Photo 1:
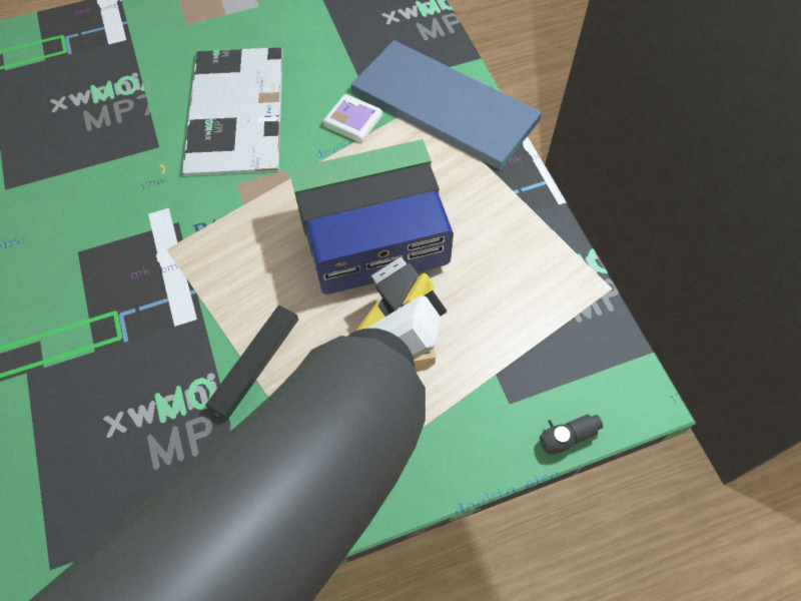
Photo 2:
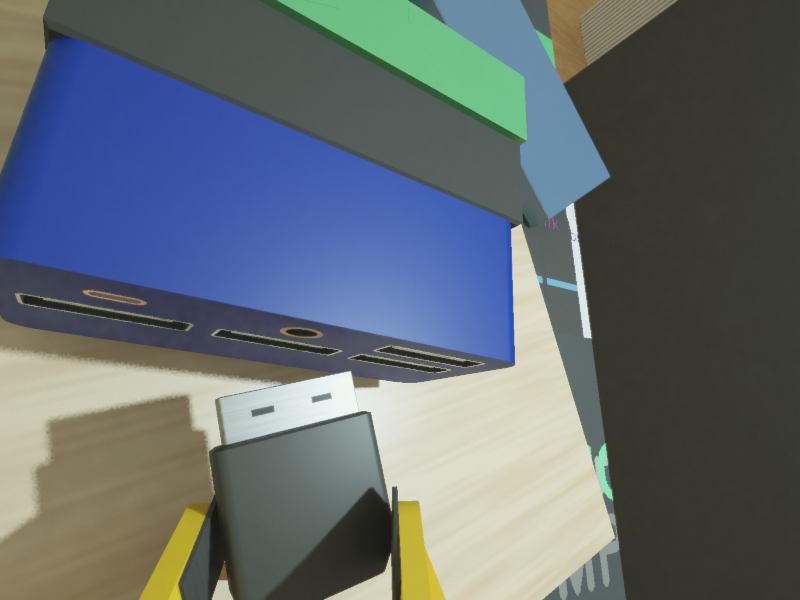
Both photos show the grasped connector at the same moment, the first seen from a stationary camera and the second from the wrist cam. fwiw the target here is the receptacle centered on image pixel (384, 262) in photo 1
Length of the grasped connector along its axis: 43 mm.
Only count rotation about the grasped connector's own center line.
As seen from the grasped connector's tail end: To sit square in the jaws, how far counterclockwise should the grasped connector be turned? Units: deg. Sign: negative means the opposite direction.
25

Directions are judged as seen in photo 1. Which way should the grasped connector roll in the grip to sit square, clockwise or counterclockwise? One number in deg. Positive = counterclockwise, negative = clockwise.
25

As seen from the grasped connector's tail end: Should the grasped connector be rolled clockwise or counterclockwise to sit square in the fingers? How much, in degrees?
Counterclockwise, 25°

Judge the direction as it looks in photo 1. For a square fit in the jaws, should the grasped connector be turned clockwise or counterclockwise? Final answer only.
Counterclockwise
